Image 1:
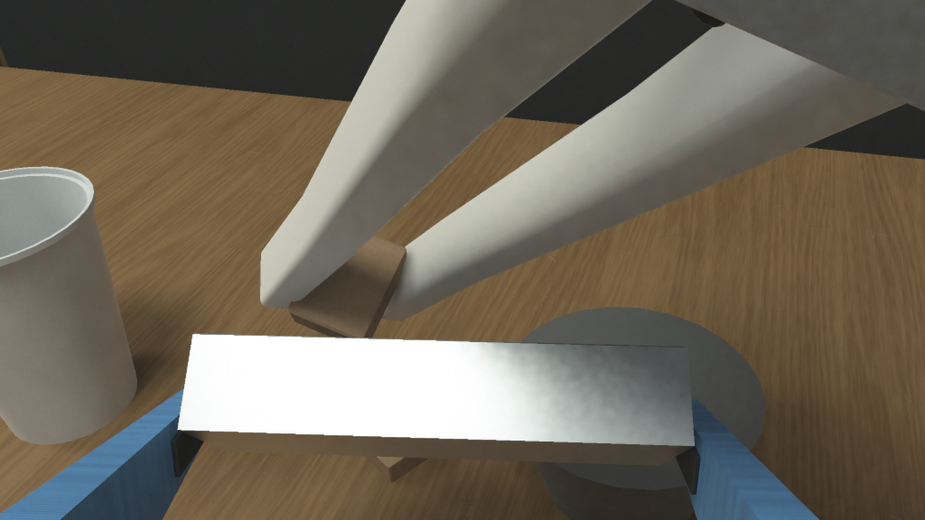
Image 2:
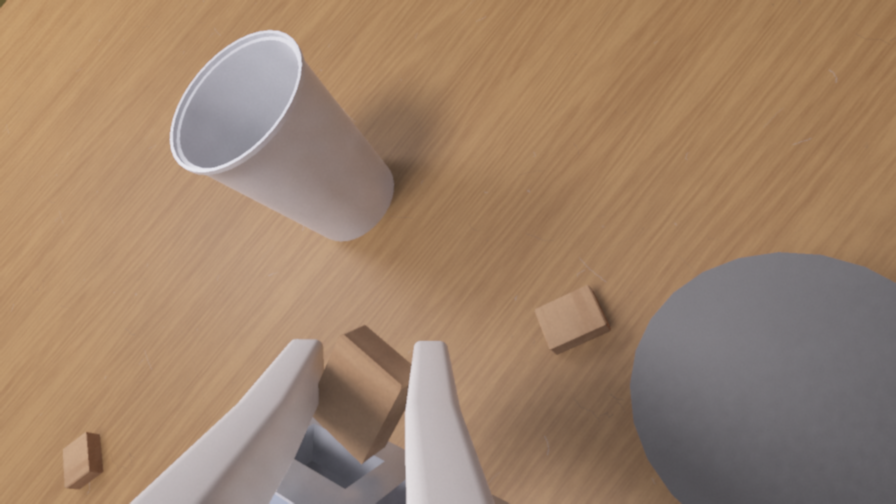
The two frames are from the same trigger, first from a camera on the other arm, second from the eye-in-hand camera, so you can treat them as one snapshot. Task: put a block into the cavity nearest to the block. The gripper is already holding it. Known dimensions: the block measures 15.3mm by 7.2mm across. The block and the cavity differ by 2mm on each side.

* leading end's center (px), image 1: (326, 331)
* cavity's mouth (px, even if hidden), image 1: (309, 357)
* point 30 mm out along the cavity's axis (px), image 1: (324, 208)
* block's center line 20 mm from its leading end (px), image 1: (371, 241)
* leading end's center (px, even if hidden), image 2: (344, 430)
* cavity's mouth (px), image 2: (328, 453)
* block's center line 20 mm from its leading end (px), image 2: (381, 355)
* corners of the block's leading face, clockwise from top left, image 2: (308, 413), (330, 400), (380, 448), (360, 463)
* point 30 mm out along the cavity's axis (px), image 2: (337, 312)
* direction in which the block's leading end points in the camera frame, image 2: [-0.41, 0.81, 0.43]
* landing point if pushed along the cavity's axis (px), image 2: (343, 454)
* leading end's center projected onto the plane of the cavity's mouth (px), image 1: (323, 359)
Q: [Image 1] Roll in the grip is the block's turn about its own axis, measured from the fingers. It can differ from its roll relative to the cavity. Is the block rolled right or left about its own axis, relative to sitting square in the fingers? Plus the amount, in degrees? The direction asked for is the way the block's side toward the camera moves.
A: left, 35 deg
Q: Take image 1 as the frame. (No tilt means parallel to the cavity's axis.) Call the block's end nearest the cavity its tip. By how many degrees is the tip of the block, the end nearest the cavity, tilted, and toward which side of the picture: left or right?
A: 21° to the left
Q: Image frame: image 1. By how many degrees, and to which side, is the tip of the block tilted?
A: 21° to the left
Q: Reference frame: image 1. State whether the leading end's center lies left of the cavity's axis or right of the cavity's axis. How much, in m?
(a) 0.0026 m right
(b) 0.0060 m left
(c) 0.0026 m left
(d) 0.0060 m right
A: a
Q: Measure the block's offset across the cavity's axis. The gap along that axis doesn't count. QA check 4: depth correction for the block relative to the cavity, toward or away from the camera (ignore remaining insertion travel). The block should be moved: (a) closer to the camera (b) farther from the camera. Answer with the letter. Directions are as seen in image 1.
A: a
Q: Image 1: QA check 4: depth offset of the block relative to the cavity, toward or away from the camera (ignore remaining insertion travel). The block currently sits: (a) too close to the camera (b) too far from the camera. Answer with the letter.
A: b
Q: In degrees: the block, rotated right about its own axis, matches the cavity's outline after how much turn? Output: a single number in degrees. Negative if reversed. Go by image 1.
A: -2
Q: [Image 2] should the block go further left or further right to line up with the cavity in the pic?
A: further left
